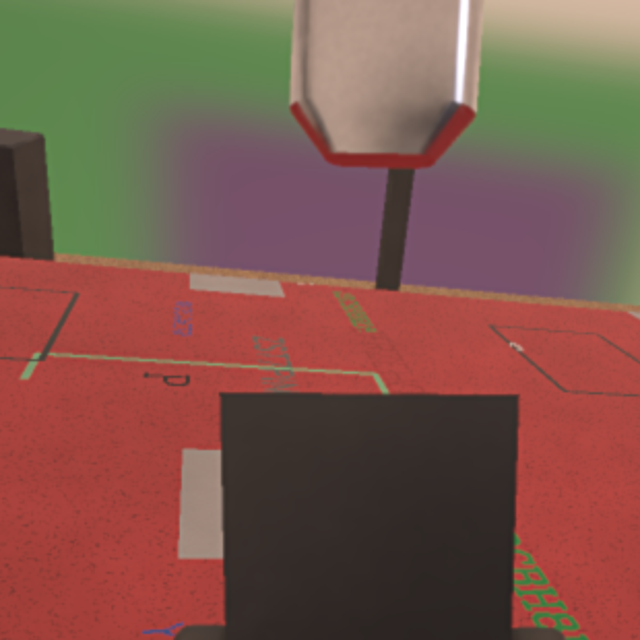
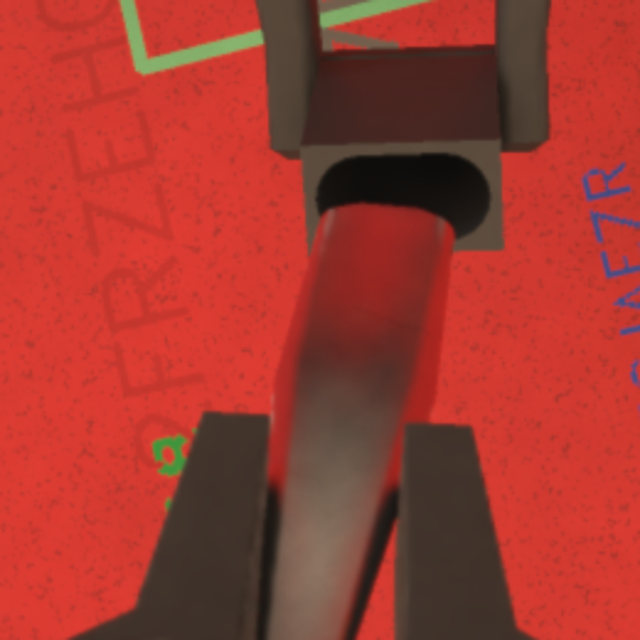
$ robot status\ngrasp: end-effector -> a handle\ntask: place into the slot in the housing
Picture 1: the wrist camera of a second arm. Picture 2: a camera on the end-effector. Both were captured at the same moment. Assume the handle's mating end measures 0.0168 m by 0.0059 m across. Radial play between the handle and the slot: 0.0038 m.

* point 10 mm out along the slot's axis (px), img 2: (400, 229)
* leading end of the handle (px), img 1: (379, 160)
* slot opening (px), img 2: (403, 198)
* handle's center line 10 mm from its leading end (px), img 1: (386, 42)

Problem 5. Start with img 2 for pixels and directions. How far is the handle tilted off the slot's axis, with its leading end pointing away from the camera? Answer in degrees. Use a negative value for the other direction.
-2

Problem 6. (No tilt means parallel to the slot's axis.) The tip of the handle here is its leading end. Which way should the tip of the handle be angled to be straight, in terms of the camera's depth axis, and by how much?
Away from the camera, 2°
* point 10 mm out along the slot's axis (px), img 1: (372, 296)

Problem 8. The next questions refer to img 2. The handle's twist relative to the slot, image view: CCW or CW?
CW

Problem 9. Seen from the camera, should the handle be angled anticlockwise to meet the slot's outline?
Yes
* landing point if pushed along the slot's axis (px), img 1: (378, 394)

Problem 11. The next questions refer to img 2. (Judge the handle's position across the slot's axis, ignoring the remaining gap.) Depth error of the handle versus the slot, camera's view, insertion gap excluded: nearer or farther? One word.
nearer

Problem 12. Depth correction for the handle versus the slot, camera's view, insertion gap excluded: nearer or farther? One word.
farther
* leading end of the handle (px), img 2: (389, 218)
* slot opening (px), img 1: (371, 398)

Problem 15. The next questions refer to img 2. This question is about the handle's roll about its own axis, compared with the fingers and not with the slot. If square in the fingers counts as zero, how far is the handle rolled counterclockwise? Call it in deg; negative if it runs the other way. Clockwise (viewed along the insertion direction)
0
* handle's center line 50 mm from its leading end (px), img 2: (343, 448)

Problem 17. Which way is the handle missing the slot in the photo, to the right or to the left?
It's missing it to the left.
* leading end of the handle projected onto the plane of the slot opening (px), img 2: (395, 155)
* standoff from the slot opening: 20.8 mm

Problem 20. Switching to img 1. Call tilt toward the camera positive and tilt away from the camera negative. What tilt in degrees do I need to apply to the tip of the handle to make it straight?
-2°

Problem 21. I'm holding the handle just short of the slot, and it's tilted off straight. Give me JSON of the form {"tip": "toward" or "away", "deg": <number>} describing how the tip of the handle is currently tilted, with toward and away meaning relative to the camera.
{"tip": "toward", "deg": 2}
